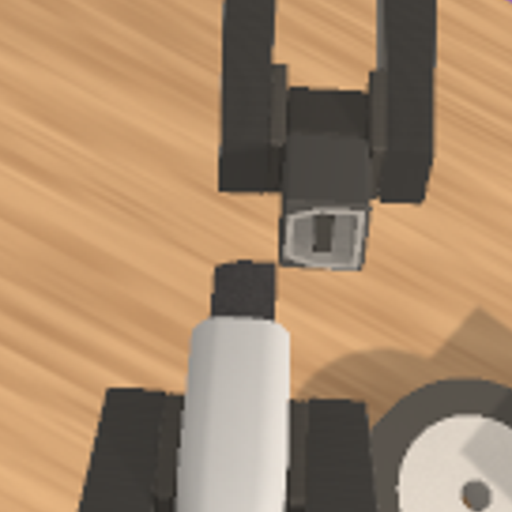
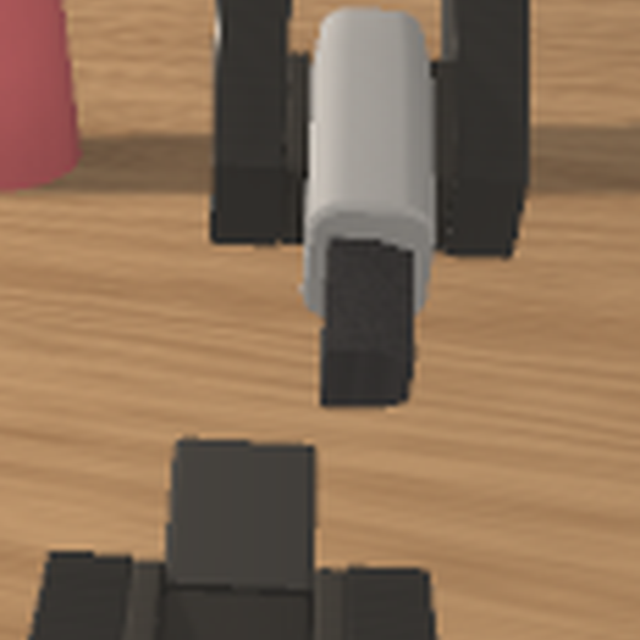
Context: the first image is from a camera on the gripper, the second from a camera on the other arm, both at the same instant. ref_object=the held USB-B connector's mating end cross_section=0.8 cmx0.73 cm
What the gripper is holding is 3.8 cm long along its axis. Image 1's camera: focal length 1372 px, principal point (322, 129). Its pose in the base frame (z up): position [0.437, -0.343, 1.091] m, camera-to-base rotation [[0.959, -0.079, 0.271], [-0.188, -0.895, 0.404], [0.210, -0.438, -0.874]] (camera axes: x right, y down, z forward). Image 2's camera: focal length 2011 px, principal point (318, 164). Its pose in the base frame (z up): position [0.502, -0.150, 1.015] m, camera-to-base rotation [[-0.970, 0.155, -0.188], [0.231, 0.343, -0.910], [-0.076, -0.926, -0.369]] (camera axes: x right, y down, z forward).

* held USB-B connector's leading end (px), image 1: (244, 282)
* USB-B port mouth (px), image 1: (324, 238)
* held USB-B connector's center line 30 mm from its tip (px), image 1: (230, 495)
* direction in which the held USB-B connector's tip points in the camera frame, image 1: [0.00, -0.63, 0.77]
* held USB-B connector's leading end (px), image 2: (367, 381)
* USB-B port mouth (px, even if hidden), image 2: (243, 483)
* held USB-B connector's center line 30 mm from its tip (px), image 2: (368, 120)
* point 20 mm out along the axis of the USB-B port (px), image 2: (254, 287)
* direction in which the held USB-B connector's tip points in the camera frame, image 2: [-0.02, 0.71, -0.70]
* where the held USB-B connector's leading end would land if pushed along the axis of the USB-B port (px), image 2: (367, 480)
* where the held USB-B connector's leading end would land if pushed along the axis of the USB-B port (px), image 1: (248, 226)
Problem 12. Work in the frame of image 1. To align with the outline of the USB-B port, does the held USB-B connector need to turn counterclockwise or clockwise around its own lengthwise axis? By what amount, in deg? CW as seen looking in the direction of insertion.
0°
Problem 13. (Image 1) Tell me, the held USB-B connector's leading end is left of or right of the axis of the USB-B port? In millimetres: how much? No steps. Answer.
left, 9 mm
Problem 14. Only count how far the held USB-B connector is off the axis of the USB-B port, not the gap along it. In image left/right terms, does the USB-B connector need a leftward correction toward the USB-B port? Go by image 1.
No
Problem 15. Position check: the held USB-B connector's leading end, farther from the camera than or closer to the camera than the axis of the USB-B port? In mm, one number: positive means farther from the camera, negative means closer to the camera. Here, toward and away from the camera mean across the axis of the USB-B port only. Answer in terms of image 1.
-2
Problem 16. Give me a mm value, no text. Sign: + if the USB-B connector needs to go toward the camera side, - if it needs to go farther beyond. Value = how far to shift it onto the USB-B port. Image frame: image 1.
-2
